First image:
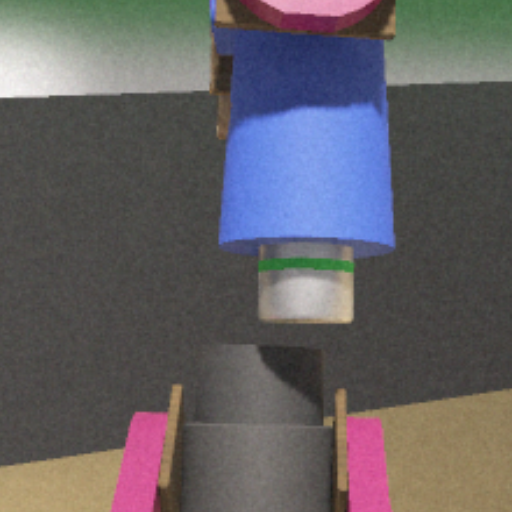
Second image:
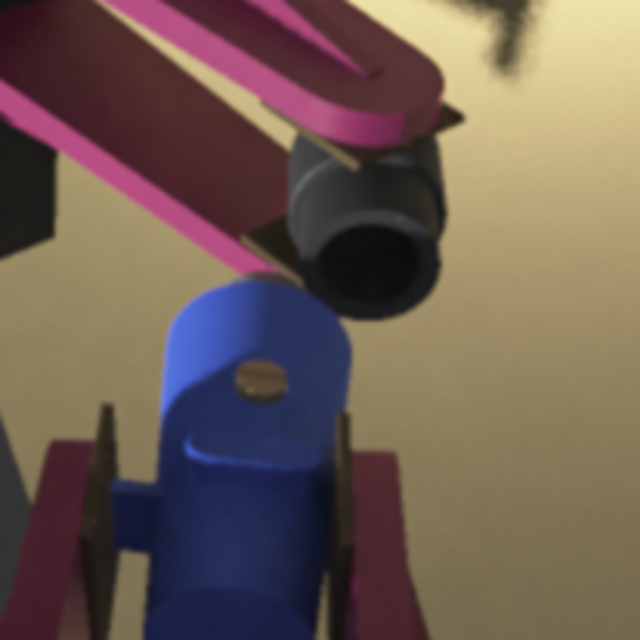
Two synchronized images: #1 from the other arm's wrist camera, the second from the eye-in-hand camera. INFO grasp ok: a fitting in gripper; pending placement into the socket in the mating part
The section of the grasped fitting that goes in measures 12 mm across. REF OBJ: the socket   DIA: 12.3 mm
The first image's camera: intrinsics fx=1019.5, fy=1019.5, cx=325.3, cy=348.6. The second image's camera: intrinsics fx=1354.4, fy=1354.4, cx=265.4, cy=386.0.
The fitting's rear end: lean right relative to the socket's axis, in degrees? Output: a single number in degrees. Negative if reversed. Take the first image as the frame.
-1
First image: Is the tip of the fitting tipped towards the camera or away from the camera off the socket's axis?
away
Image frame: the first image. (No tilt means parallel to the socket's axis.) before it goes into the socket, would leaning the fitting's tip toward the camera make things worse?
no
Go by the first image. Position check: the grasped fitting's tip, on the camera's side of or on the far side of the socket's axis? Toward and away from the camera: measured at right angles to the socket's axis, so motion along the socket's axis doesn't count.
camera's side
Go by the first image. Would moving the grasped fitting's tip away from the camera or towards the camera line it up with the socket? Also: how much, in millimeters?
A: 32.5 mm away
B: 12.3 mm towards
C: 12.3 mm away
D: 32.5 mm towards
C
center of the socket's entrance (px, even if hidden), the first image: (261, 349)
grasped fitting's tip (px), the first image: (305, 321)
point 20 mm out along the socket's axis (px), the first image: (264, 204)
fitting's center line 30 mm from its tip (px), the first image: (308, 83)
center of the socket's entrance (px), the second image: (370, 267)
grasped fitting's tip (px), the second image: (264, 307)
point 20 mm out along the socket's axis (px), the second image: (375, 378)
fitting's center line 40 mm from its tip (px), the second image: (238, 553)
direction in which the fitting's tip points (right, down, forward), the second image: [0.07, -0.67, 0.74]
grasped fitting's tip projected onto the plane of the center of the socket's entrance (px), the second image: (265, 293)
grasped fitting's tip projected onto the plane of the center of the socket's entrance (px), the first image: (304, 344)
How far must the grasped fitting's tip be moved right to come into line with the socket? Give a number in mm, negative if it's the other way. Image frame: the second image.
13.0
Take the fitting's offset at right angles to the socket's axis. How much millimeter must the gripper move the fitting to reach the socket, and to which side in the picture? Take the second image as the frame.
13.0 mm to the right
